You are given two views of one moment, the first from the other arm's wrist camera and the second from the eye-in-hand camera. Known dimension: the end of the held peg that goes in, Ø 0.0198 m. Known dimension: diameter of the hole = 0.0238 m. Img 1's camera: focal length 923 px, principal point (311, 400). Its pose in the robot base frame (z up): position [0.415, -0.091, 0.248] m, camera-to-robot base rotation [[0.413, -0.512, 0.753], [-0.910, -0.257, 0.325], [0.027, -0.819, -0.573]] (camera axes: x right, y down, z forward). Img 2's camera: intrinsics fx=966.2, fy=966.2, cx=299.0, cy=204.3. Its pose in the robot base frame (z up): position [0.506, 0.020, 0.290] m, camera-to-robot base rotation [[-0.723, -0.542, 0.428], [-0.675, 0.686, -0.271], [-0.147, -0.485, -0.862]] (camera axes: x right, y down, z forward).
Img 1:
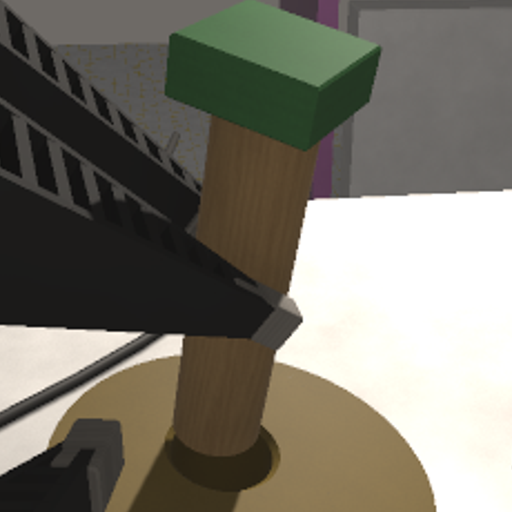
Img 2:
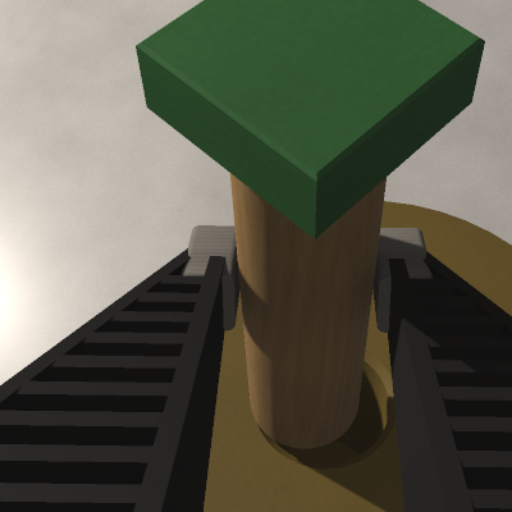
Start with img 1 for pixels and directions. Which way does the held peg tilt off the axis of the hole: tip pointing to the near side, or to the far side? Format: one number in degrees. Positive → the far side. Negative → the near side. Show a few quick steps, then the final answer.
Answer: Tip at (216, 425)
50 mm back along its center line: (247, 238)
If it were straight, that would be at (256, 237)
The difference has a component of 2.1 px to the near side
At about 2.63 px/mm, that's 2.1 / 2.63 = 0.8 mm
Its rear end leans asin(0.8 / 50) = 1° that way, so its tip points to the far side
Final answer: 1
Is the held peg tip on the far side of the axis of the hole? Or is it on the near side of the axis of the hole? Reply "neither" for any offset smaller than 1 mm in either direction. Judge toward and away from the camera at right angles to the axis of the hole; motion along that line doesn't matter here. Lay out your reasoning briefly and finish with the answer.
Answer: Img 1: tip at (216, 425), hole at (222, 448)
Img 2: tip at (304, 396), hole at (325, 400)
Let g be the gap along the axis, d the offset away from img 1's camera, and s the offset to the right in img 1
s ≈ -2.6 mm
In img 1 it looks 4.9 mm out along the axis: 0.73 g + 0.68 d + 0.01 s = 4.9
In img 2 it looks -3.8 mm across the axis (right is positive): -0.94 d + 0.33 s = -3.8
Solving: g = 3.8 mm, d = 3.1 mm
Final answer: Far side
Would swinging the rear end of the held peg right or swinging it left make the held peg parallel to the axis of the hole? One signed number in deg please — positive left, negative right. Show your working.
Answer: Tip at (216, 425)
50 mm back along its center line: (247, 238)
If it were straight, that would be at (256, 237)
The difference has a component of 8.1 px left
At about 5.19 px/mm, that's 8.1 / 5.19 = 1.6 mm
Its rear end leans asin(1.6 / 50) = 2° that way, so its tip points right
Final answer: -2
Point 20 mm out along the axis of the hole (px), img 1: (237, 382)
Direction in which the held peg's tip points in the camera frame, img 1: [-0.19, 0.74, 0.64]
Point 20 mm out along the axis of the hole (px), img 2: (327, 345)
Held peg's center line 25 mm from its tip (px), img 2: (305, 329)
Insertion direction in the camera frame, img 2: [0.00, 0.62, 0.78]
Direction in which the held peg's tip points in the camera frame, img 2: [0.00, 0.59, 0.81]
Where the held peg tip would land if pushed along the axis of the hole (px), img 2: (304, 406)
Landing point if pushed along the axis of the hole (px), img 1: (213, 437)
